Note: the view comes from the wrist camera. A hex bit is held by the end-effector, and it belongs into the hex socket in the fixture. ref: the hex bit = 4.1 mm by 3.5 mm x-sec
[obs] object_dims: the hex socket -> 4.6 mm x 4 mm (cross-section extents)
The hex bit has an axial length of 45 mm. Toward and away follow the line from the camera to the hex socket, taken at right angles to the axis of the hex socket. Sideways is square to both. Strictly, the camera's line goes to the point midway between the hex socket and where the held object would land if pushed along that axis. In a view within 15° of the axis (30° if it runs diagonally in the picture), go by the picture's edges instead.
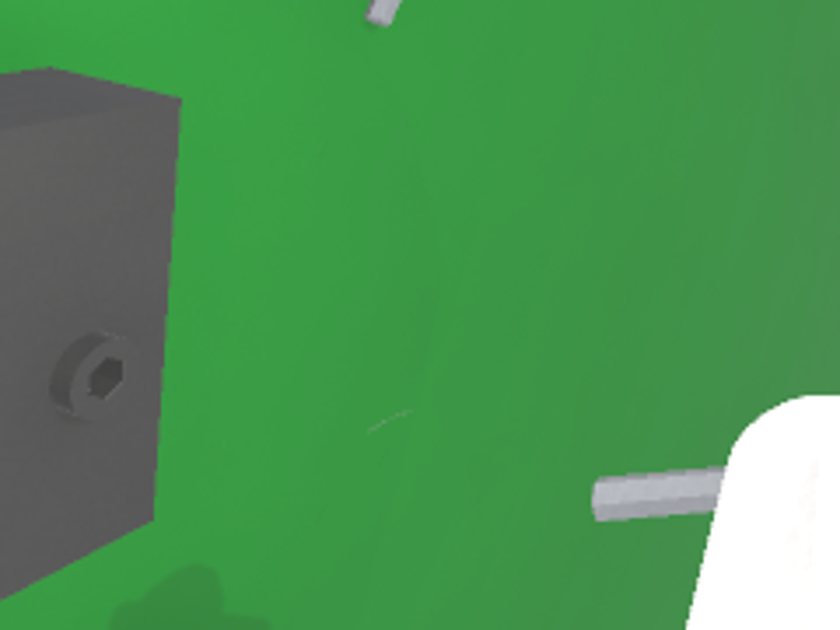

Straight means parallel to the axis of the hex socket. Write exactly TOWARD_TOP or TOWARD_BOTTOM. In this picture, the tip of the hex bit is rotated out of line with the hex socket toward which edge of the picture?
TOWARD_BOTTOM
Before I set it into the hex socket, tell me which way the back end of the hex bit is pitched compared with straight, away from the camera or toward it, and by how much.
Away from the camera by 9°
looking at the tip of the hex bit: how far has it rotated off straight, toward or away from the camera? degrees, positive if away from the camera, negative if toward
-9°
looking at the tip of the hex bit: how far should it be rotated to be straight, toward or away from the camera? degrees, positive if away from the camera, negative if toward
+9°
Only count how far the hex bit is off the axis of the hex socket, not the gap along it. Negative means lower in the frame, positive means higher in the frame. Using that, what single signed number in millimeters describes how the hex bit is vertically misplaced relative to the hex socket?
+3.6 mm
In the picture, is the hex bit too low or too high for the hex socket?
It's too high in the picture.
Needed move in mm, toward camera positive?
5.3 mm
